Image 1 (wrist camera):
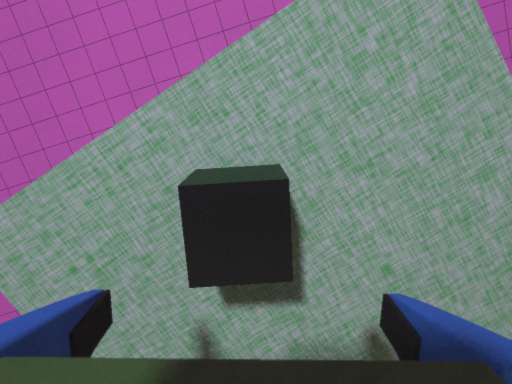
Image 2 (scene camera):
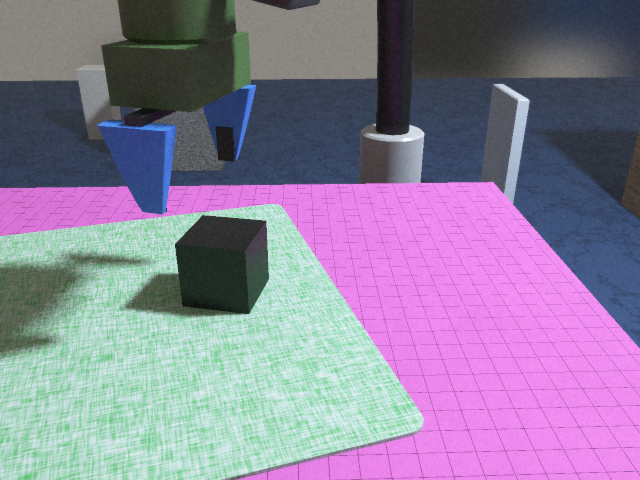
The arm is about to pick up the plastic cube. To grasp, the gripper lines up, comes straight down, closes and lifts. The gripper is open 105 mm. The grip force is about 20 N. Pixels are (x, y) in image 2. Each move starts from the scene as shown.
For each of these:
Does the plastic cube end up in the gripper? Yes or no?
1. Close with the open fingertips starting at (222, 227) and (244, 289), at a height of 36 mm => Yes
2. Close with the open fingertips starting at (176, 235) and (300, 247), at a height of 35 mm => Yes
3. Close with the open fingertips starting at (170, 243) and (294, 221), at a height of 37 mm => No
